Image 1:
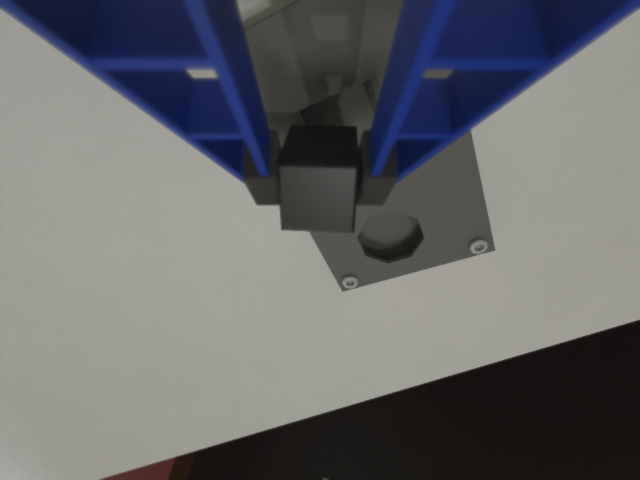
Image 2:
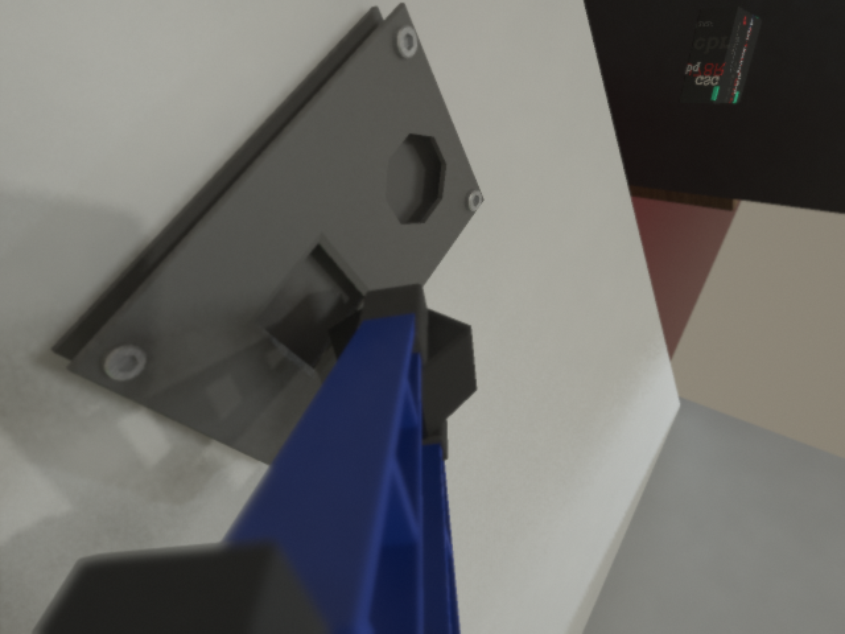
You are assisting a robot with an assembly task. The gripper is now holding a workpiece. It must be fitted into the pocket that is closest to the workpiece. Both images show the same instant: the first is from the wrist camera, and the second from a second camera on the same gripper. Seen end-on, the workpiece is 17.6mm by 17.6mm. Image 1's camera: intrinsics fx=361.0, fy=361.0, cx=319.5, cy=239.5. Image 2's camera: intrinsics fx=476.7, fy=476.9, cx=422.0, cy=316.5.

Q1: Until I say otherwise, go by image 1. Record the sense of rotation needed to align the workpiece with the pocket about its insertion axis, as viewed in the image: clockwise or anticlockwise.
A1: anticlockwise
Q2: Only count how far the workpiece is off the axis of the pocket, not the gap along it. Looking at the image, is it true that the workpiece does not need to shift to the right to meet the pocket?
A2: No
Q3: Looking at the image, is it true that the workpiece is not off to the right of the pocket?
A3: Yes
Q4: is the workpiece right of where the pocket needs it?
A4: no
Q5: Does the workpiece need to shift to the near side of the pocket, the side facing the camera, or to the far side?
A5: near
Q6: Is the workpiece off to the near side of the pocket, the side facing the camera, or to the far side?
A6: far
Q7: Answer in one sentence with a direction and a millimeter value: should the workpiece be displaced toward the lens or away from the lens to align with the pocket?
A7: It should be displaced 3 mm toward the lens.
